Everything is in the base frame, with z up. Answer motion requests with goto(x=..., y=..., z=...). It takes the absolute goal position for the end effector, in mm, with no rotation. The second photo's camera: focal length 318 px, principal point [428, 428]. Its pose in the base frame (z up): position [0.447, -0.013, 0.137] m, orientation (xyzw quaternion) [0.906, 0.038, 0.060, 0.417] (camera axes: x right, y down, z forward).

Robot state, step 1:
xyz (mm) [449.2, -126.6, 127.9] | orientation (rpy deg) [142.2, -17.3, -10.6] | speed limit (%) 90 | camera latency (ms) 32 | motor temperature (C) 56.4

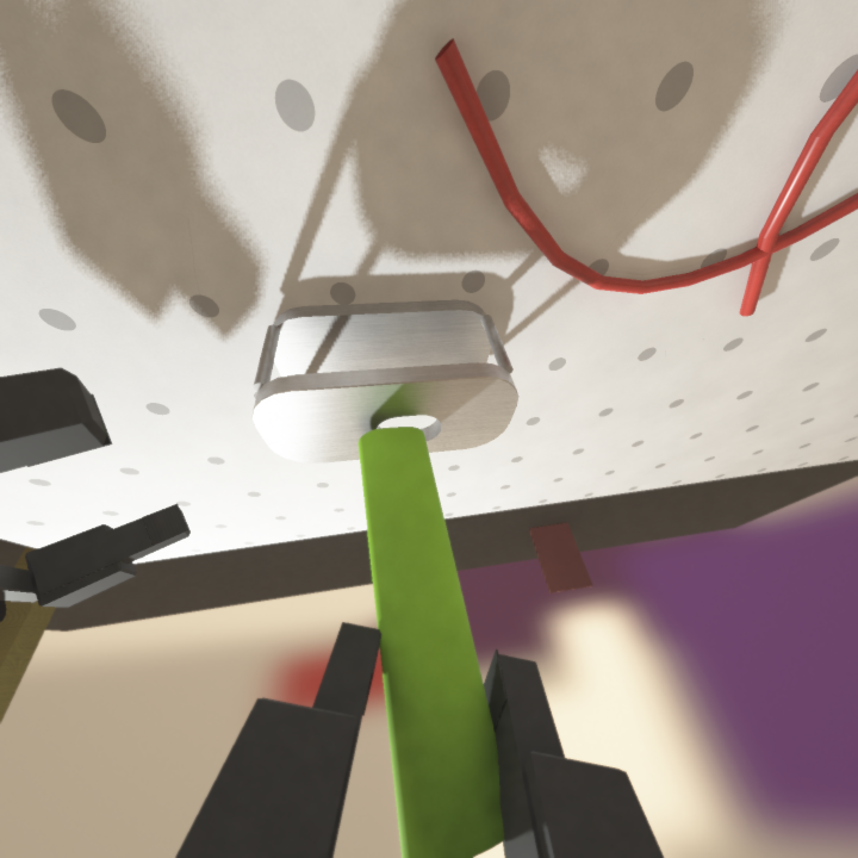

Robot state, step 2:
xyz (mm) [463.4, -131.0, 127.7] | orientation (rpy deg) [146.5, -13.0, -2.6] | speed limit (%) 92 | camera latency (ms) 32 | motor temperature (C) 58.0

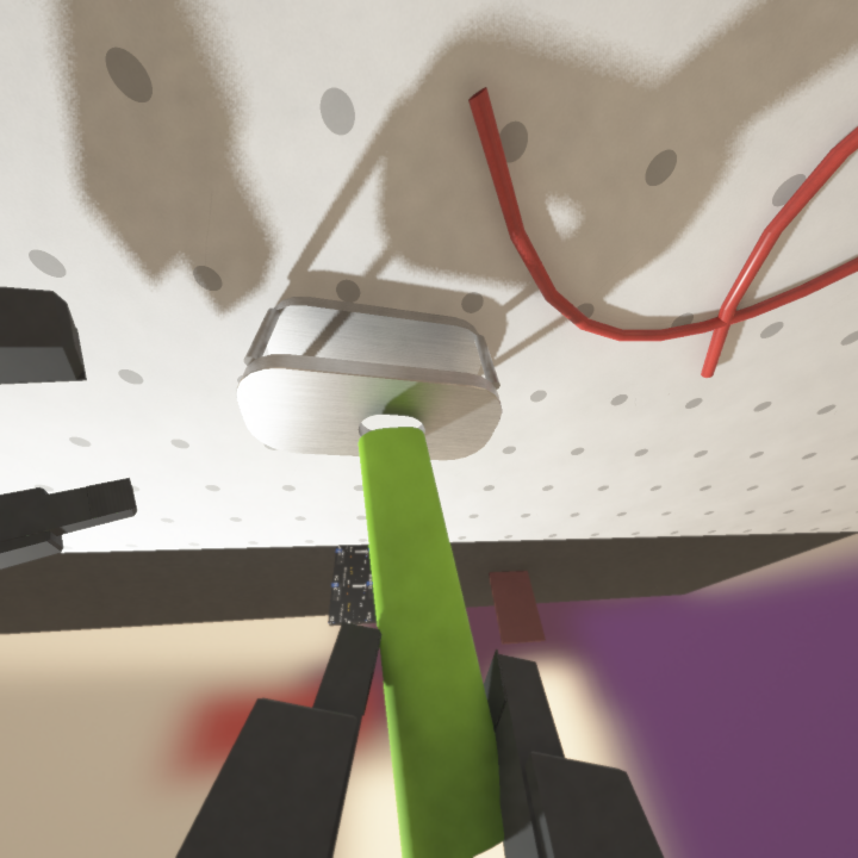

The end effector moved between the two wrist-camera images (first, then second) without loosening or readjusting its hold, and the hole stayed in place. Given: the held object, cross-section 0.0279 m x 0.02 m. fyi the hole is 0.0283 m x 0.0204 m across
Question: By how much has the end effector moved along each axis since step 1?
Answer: [14.2, -4.4, -0.2]
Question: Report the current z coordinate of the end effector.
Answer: 127.7 mm
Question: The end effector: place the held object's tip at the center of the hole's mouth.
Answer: goto(x=463.4, y=-131.0, z=122.8)
